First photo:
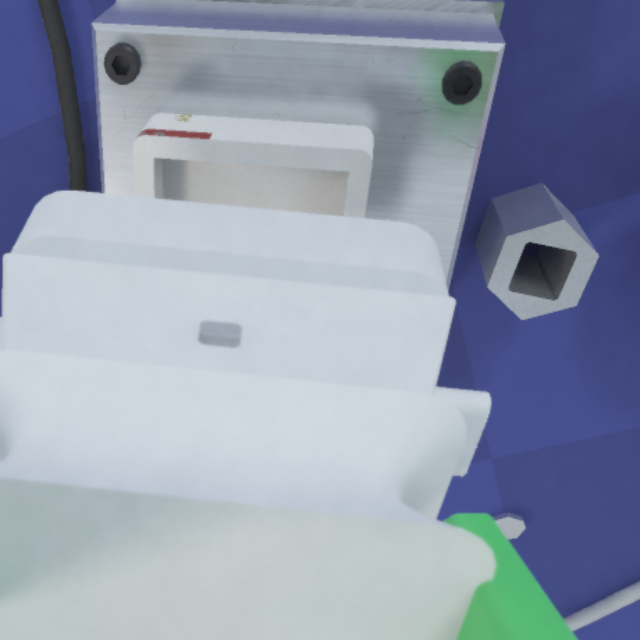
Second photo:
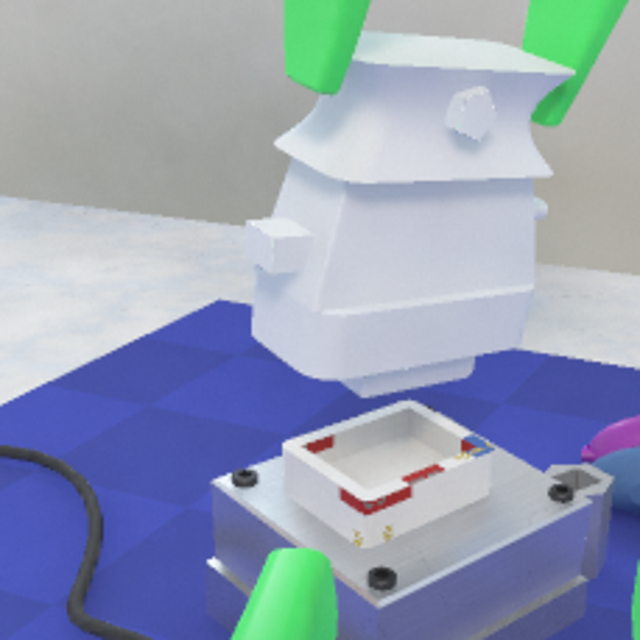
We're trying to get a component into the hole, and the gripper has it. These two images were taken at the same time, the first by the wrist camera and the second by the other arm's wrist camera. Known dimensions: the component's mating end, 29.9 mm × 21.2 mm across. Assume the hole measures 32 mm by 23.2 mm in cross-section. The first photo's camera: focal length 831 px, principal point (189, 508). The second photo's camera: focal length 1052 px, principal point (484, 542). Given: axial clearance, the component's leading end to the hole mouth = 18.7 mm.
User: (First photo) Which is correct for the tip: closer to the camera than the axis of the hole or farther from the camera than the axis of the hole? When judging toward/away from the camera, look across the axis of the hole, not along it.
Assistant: closer

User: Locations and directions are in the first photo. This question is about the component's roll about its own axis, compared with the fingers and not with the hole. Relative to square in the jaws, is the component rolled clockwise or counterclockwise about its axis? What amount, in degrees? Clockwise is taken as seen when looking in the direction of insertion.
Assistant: 3° clockwise

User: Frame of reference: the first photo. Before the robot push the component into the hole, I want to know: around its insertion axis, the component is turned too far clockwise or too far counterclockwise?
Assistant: Too far clockwise

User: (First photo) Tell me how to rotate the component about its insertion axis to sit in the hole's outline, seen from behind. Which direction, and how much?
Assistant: Counterclockwise, 3 degrees

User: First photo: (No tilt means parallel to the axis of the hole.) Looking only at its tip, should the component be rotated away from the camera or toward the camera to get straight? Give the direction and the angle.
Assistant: Away from the camera, 2°

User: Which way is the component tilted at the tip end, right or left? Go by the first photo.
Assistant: Left

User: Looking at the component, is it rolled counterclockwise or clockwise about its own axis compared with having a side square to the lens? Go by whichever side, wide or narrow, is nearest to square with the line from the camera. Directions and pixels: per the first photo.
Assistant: counterclockwise
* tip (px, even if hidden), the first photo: (230, 270)
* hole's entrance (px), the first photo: (245, 233)
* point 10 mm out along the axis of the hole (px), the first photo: (237, 258)
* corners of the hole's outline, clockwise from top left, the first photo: (153, 157), (349, 171), (331, 304), (156, 288)
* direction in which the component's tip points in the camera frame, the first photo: [0.10, -0.70, 0.71]
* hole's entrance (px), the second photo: (390, 446)
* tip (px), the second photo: (388, 367)
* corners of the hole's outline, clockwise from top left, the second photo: (300, 445), (409, 407), (476, 447), (368, 490)
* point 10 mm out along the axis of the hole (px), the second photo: (392, 406)
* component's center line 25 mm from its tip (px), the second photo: (405, 255)
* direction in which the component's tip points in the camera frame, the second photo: [-0.19, 0.82, 0.54]
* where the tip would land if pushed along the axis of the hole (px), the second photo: (384, 442)
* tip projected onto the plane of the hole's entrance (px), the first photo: (246, 222)

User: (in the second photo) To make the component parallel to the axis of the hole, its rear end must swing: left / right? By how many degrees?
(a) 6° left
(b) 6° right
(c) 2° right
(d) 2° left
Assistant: a

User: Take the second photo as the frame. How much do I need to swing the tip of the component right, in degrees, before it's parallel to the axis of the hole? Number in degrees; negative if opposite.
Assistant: +6
